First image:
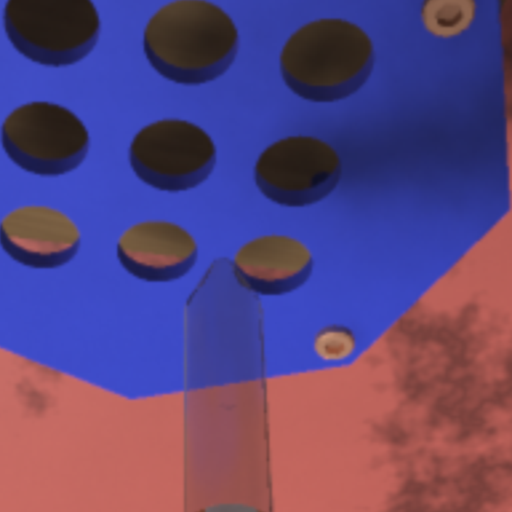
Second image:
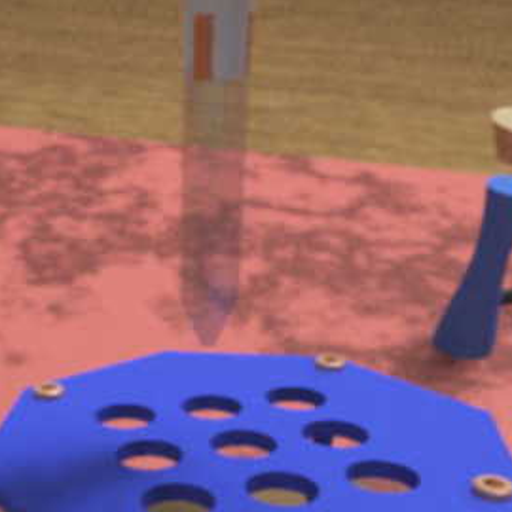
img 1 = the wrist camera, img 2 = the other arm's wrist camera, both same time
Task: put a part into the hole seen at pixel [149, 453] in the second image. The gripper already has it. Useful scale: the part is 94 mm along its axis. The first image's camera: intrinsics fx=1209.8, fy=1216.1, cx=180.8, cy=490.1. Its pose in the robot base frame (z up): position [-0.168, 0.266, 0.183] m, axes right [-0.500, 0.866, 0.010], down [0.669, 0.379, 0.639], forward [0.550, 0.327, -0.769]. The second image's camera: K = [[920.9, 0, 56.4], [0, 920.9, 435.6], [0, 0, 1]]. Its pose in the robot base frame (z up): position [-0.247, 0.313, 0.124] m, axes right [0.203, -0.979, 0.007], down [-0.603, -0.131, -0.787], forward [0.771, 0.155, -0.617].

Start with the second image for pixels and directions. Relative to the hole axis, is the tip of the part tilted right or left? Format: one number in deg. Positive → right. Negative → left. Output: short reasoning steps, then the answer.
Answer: Tip at [207, 344]
50 mm back along its center line: [216, 55]
If it were straight, that would be at [218, 54]
The difference has a component of 1.4 px left
At about 6.23 px/mm, that's 1.4 / 6.23 = 0.2 mm
Its tail end leans asin(0.2 / 50) = 0° that way
Answer: 0
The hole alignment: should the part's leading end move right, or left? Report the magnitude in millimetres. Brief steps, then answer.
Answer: Tip at [207, 344], hole at [149, 453]
Gap along the axis ≈ 20.9 mm
Pushed straight in, it lands at [203, 445]
Its miss has a component of 54.6 px right
Scale that way ≈ 5.18 px/mm
Offset = 54.6 / 5.18 = 10.5 mm
Answer: left, 10.5 mm
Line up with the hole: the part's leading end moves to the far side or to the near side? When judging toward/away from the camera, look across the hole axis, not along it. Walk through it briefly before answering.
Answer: The second image: tip at [207, 344], hole at [149, 453]
The first image: tip at [221, 264], hole at [297, 172]
Let g be the gap along the axis, d the offset away from the second image's camera, and s the offset to the right in the second image
s ≈ 10.5 mm
In the second image it looks 20.6 mm out along the axis: 0.9 g + 0.44 d - 0.01 s = 20.6
In the first image it looks -11.3 mm across the axis (right is positive): -0.53 d - 0.85 s = -11.3
Solving: g = 20.8 mm, d = 4.5 mm
Answer: near side
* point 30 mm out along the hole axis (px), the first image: [305, 314]
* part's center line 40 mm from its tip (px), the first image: [227, 486]
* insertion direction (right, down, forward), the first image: [0.02, -0.80, 0.60]
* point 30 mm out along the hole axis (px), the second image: [150, 303]
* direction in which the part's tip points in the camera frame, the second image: [0.04, 0.89, 0.45]
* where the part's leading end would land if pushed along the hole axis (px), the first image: [222, 168]
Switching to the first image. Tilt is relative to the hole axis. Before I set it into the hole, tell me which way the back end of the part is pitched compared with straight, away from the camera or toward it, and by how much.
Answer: Toward the camera by 2°
